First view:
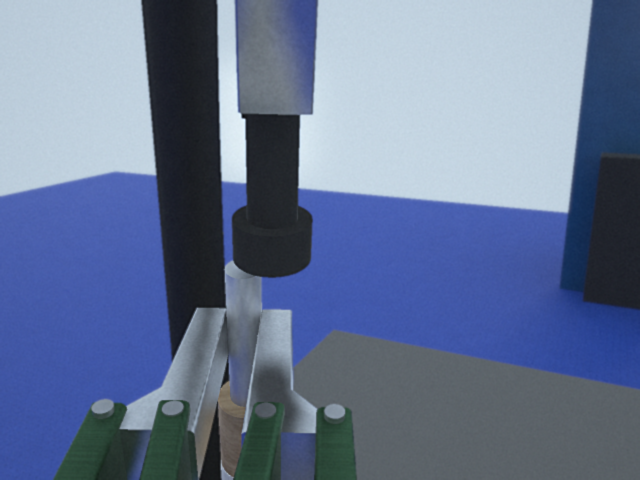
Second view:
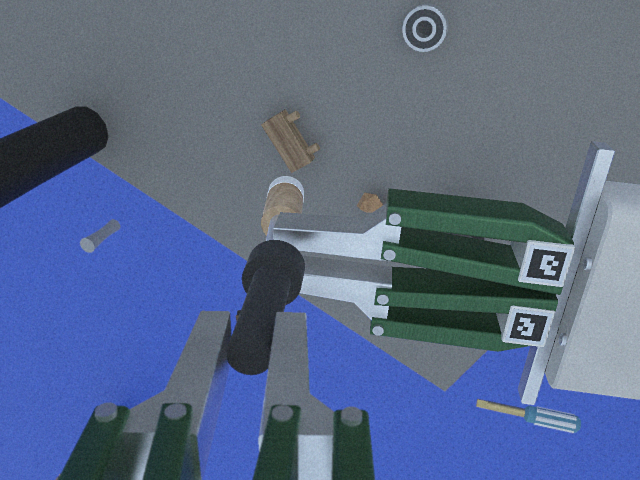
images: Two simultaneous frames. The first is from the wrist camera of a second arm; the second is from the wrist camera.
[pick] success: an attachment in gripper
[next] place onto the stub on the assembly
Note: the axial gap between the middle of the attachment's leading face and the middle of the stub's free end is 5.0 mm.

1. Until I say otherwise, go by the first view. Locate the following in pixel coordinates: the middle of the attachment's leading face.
[272, 258]
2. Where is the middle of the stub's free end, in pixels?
[243, 268]
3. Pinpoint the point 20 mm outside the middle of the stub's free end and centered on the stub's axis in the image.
[241, 203]
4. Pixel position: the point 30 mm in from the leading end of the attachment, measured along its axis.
[272, 150]
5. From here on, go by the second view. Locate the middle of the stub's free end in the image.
[271, 277]
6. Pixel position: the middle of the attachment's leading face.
[276, 265]
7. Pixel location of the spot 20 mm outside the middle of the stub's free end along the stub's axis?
[266, 306]
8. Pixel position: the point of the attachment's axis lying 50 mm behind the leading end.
[251, 348]
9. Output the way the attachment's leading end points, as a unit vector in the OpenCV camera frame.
[0.07, -0.43, 0.90]
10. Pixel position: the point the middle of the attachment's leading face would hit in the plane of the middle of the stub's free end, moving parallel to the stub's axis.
[277, 258]
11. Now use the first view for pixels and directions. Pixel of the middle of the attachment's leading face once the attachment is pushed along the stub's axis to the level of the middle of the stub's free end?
[272, 273]
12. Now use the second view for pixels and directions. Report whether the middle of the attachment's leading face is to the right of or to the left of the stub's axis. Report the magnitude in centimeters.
right, 0.11 cm
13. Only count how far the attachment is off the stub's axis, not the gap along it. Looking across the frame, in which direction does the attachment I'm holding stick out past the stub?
To the right.
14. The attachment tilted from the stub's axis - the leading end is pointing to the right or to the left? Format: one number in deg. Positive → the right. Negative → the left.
4
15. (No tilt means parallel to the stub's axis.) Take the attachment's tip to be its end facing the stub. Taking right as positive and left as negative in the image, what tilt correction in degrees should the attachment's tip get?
-4°
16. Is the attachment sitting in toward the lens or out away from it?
in
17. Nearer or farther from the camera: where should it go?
farther
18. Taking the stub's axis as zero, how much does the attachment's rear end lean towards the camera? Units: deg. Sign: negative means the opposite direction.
-1
